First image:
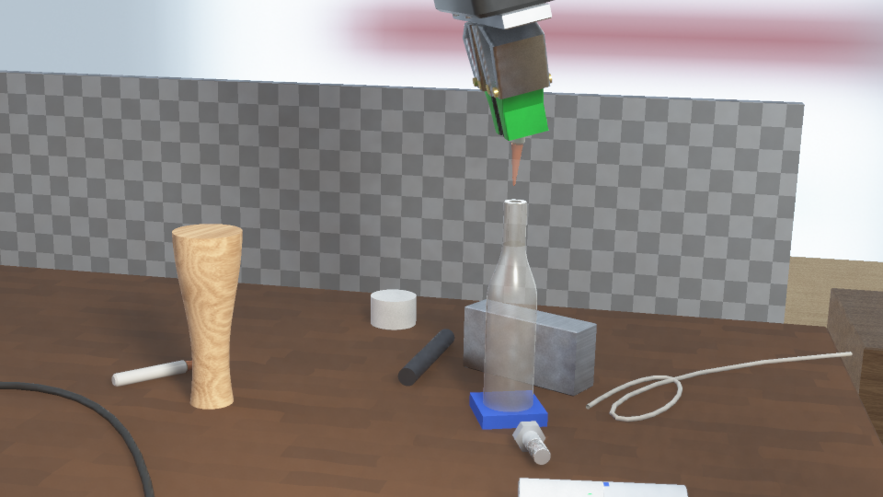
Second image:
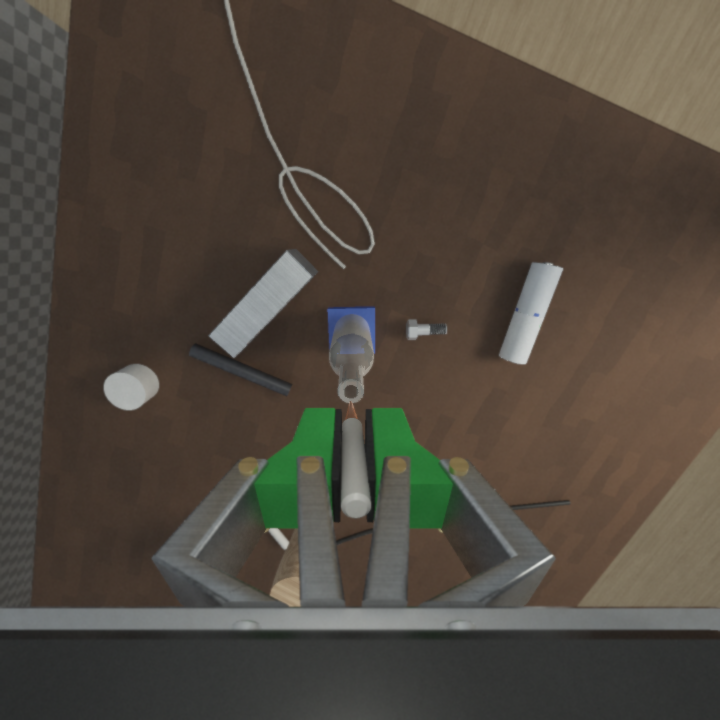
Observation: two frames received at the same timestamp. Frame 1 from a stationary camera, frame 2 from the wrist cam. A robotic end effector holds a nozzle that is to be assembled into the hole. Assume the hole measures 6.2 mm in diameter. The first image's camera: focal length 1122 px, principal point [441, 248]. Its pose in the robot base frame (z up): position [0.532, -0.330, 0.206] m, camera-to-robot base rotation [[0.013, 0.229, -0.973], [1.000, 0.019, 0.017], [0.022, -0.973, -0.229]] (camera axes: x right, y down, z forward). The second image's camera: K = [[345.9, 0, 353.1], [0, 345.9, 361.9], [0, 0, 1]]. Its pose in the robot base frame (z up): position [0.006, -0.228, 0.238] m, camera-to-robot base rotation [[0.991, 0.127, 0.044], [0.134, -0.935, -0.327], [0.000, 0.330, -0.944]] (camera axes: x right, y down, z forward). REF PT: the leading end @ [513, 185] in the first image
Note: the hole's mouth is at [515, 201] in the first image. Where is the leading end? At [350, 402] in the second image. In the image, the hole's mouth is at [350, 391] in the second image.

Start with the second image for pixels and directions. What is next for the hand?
Swing the nozzle's tail end 2° away from the camera, pivoting on its leading end. Shift the nozzle 1.1 mm toward the camera. Then push it straight in.
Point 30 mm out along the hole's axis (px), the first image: [517, 138]
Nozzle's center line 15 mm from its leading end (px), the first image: [516, 153]
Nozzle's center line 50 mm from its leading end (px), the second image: [354, 481]
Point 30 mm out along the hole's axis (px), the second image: [350, 429]
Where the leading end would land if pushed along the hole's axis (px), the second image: [350, 394]
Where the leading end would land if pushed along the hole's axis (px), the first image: [513, 201]
